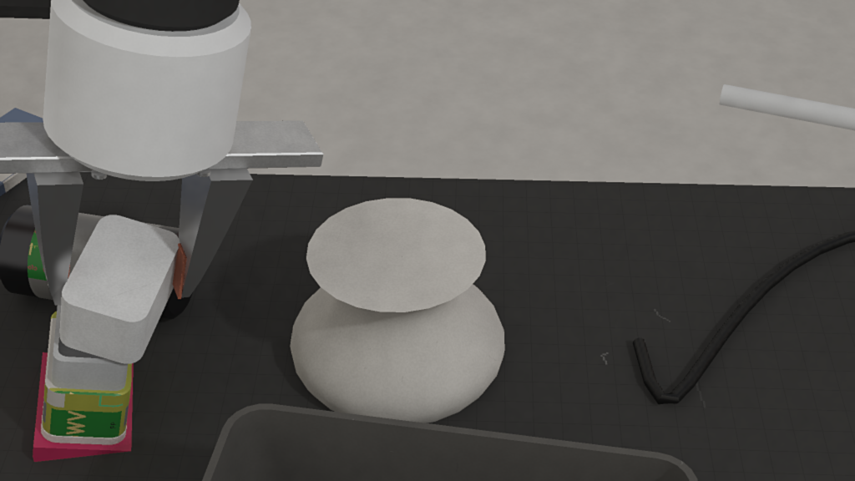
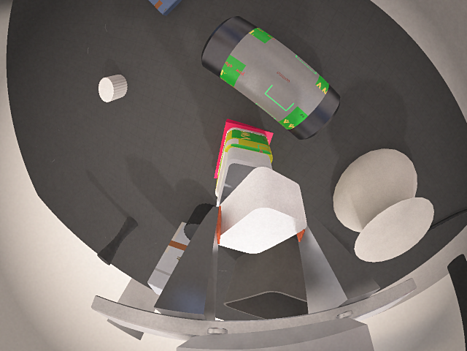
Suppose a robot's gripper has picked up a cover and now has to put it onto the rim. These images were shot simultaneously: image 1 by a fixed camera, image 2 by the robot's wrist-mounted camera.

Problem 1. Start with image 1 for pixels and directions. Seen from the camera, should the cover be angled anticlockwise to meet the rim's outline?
Yes

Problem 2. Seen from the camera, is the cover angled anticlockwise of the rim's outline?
No

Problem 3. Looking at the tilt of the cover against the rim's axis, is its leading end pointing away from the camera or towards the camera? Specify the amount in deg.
9° away

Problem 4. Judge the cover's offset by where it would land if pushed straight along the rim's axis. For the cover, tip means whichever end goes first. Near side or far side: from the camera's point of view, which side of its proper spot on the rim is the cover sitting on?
Far side

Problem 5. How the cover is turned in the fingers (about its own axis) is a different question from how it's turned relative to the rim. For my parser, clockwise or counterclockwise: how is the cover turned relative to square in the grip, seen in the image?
clockwise

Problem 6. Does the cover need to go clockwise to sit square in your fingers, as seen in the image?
No

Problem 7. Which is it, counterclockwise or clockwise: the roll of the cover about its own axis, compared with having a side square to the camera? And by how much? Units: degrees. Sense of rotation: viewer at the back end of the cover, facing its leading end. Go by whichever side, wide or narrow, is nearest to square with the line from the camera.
16° clockwise
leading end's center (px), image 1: (118, 309)
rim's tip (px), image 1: (93, 323)
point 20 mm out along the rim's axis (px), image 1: (97, 282)
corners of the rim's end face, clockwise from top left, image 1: (59, 284), (130, 289), (128, 364), (52, 360)
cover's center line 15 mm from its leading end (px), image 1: (120, 282)
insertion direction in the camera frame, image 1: [-0.22, 0.78, 0.59]
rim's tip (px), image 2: (242, 191)
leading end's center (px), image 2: (257, 198)
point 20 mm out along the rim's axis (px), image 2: (242, 216)
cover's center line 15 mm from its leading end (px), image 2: (257, 221)
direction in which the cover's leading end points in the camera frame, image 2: [0.07, -0.71, 0.70]
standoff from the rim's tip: 6 mm
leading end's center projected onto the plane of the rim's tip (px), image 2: (256, 191)
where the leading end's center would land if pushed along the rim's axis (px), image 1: (116, 322)
